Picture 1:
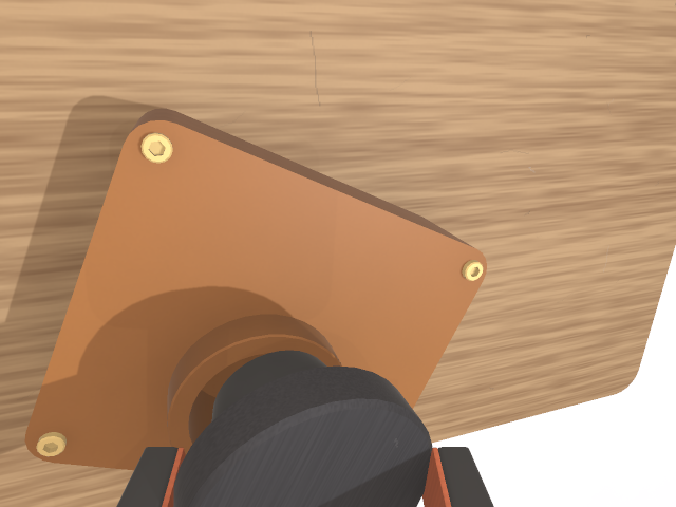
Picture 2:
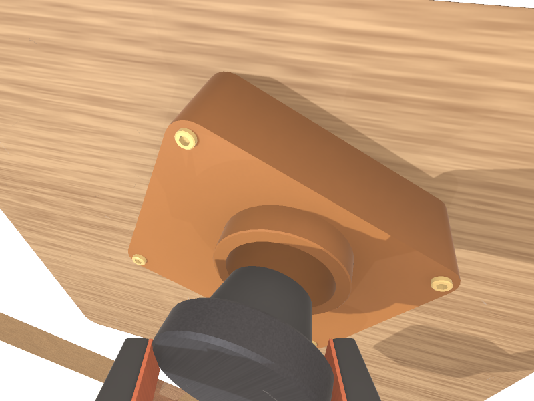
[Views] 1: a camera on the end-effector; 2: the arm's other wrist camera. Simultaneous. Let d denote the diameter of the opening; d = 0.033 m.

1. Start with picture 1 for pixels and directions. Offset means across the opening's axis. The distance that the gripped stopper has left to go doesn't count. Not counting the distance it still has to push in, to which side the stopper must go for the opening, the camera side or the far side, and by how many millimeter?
To the far side, 5.5 mm.

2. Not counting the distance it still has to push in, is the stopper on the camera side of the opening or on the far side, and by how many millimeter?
On the camera side, 5.5 mm.

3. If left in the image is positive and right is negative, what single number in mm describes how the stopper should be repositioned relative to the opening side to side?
+3.0 mm

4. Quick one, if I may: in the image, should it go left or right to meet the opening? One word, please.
left

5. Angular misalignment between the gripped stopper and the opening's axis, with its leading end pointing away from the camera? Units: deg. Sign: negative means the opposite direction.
-5

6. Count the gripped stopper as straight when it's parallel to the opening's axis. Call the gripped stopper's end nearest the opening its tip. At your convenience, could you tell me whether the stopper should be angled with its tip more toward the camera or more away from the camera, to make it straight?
Away

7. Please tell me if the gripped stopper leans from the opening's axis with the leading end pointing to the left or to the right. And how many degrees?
4 degrees left

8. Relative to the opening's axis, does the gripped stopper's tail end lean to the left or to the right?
right
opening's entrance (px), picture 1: (264, 415)
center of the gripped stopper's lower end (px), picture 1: (275, 401)
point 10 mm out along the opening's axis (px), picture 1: (273, 447)
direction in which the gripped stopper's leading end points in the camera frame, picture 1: [-0.39, -0.40, 0.83]
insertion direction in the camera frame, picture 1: [-0.32, -0.35, 0.88]
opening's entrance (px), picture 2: (278, 278)
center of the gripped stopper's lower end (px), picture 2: (268, 296)
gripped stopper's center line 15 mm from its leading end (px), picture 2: (251, 342)
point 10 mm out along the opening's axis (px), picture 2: (270, 309)
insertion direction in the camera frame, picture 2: [0.26, -0.68, 0.69]
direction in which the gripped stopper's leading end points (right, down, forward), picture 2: [0.33, -0.61, 0.72]
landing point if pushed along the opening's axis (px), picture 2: (271, 287)
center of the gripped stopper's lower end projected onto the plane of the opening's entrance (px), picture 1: (272, 392)
